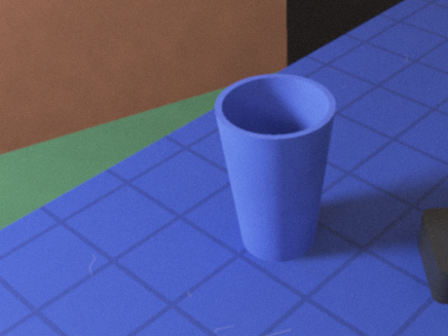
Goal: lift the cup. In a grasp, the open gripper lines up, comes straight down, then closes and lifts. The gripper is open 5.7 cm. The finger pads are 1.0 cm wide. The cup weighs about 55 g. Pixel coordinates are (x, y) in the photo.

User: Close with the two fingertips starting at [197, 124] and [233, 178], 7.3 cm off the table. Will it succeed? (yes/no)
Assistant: no
